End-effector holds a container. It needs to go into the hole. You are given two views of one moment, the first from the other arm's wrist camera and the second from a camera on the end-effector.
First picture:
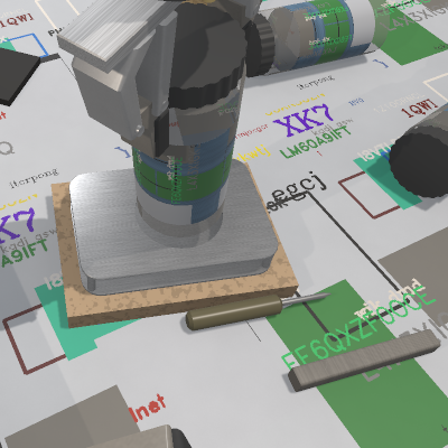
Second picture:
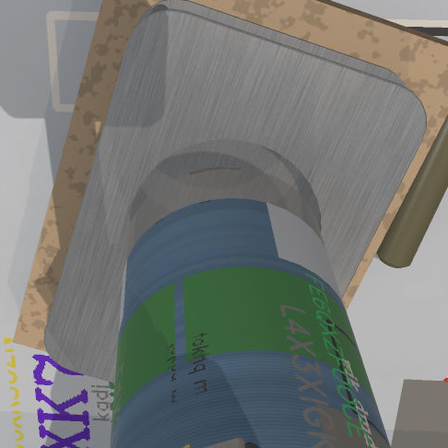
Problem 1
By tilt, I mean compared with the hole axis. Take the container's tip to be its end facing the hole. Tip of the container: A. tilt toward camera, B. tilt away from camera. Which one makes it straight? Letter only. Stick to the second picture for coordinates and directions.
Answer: B
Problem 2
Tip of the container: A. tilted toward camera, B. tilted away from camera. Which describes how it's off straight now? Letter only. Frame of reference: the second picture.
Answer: A
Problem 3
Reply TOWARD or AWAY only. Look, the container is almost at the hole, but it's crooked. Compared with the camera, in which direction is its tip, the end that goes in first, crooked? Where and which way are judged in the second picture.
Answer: TOWARD
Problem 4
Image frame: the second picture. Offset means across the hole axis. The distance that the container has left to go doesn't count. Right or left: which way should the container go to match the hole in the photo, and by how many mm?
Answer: Right, 0.9 mm
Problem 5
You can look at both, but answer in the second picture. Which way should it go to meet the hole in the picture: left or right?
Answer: Right
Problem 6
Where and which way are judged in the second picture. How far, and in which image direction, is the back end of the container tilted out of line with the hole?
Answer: 4.0° to the right
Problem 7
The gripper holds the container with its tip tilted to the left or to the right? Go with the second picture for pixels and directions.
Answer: The tip is tilted to the left.
